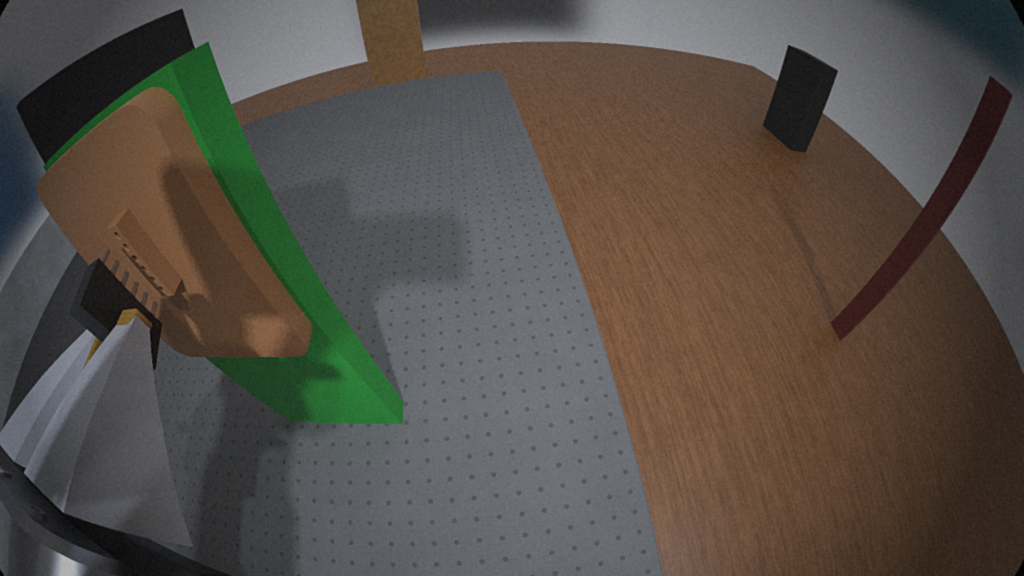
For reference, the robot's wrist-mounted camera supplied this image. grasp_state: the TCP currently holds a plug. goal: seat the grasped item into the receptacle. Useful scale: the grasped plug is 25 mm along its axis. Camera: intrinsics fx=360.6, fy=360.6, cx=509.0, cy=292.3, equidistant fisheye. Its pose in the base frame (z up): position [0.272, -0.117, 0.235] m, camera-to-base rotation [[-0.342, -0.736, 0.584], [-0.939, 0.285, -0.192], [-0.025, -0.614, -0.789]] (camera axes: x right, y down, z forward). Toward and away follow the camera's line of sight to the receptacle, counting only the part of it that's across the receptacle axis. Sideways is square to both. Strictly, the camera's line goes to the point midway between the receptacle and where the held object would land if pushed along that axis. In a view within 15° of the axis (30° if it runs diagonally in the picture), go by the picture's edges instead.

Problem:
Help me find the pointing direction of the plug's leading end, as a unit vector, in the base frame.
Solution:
[1.00, 0.09, 0.02]

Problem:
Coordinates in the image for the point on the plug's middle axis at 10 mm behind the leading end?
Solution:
(123, 303)

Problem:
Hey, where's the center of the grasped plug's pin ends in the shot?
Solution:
(131, 278)

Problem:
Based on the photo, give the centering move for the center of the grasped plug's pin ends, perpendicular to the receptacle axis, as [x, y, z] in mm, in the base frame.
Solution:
[0.0, 0.0, 0.0]

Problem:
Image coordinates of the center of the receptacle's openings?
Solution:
(139, 264)

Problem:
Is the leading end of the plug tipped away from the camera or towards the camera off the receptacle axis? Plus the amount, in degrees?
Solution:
away, 19°

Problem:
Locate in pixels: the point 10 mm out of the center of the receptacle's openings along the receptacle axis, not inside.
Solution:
(125, 289)

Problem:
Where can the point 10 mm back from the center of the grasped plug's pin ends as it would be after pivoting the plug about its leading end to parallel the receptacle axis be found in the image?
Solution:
(117, 305)

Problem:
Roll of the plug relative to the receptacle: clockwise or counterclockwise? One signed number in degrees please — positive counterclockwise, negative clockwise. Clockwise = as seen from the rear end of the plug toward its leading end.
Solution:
0

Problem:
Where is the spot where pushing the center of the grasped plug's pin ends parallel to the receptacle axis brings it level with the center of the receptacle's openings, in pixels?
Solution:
(139, 264)

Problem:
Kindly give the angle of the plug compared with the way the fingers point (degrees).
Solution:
21°

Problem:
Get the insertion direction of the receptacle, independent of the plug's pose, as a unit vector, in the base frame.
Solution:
[0.96, -0.27, 0.00]
